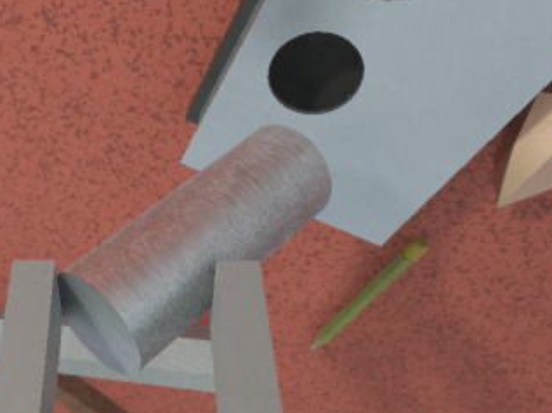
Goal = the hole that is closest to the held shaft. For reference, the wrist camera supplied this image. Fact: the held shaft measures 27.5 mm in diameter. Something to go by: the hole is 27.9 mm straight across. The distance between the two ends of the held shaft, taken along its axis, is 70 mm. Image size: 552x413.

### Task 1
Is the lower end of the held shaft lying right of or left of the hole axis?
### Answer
Left
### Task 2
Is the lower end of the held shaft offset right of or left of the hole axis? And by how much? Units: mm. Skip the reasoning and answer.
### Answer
Left, 5.0 mm
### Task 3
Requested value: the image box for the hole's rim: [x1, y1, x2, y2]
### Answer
[267, 31, 364, 114]
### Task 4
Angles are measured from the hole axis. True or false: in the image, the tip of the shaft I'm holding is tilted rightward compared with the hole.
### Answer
True
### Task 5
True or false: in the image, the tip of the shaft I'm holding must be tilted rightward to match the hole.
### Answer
False
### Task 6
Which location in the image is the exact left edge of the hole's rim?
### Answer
(267, 74)
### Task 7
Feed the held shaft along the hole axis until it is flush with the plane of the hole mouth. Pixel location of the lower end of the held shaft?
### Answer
(297, 81)
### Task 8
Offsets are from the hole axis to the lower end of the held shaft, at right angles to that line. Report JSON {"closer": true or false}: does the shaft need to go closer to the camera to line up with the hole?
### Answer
{"closer": true}
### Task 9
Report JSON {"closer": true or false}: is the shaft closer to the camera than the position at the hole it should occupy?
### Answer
{"closer": false}
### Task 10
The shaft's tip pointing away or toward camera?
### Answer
away
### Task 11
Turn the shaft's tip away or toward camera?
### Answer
toward
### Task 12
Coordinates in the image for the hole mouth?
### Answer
(314, 75)
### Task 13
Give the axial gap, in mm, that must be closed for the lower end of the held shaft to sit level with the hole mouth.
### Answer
42.5 mm
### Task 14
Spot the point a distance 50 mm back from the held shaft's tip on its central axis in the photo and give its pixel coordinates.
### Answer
(156, 276)
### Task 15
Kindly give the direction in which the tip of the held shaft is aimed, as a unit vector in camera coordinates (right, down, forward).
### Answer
[0.70, -0.56, 0.44]
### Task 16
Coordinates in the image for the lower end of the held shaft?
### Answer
(286, 173)
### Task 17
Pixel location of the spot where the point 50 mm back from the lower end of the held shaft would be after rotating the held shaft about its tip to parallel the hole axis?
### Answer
(268, 323)
